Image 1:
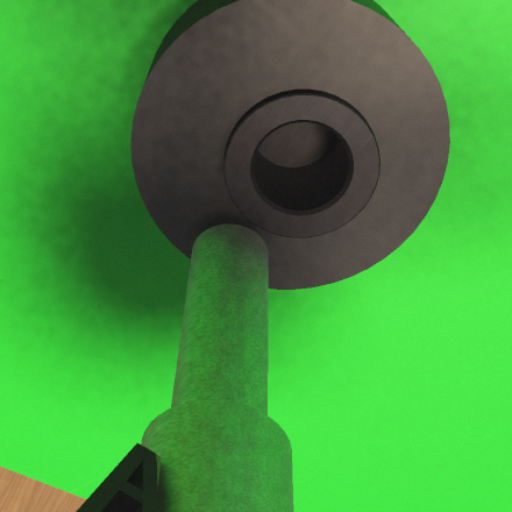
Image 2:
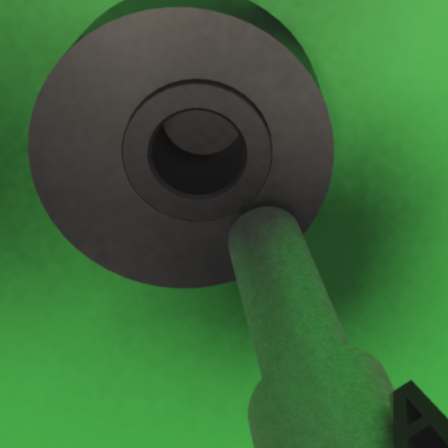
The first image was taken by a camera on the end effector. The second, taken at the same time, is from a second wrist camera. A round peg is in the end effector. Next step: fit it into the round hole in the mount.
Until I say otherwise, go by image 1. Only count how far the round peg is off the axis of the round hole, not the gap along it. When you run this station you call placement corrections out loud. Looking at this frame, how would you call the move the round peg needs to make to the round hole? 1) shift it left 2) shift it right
2

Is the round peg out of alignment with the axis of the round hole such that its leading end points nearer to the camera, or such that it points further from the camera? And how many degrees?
9 degrees nearer

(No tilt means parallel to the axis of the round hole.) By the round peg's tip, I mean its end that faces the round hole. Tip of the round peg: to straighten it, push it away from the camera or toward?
Away

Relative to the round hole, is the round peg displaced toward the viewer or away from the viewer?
Away from the viewer

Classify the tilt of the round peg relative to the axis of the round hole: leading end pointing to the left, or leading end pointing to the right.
right

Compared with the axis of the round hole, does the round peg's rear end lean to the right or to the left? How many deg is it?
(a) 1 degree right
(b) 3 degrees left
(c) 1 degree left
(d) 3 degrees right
b

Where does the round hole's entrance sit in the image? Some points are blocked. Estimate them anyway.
[301, 168]

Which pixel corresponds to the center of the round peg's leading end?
[230, 255]

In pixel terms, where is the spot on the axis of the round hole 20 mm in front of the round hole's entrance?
[308, 200]

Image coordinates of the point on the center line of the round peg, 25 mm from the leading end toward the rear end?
[225, 318]

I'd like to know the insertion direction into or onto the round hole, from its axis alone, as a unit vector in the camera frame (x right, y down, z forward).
[0.03, -0.39, 0.92]

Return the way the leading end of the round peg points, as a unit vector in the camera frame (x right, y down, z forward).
[0.06, -0.54, 0.84]

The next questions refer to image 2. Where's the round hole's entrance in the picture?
[197, 154]

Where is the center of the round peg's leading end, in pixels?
[264, 238]

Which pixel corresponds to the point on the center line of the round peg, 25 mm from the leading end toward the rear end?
[282, 290]

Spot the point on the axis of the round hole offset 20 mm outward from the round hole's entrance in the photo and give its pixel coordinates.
[193, 184]

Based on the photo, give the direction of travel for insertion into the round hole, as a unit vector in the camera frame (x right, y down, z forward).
[-0.10, -0.34, 0.94]

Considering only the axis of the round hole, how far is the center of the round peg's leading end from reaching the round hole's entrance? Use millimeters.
3.4 mm

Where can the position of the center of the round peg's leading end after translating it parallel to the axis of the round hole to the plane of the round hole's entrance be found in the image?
[263, 232]

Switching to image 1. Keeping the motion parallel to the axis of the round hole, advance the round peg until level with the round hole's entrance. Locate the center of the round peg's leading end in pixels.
[230, 249]

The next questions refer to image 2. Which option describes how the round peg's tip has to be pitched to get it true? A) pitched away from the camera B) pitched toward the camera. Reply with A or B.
A

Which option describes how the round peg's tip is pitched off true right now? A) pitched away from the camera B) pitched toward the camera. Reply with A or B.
B

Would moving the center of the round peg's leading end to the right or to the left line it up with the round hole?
left

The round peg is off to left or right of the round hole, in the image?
Right
